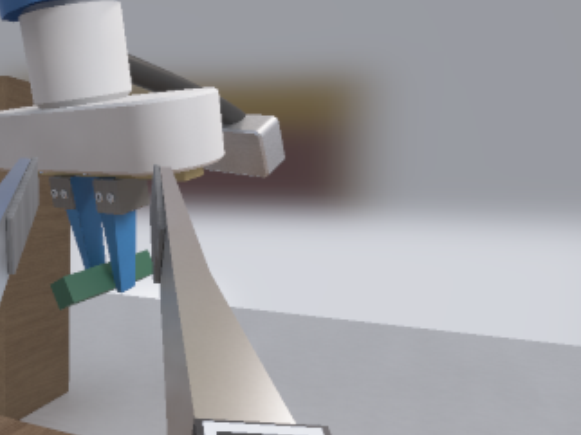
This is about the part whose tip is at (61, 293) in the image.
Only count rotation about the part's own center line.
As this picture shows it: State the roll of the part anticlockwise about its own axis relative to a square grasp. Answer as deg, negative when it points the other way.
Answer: 28
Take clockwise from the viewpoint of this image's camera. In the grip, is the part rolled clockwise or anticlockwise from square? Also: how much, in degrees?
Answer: anticlockwise, 28°
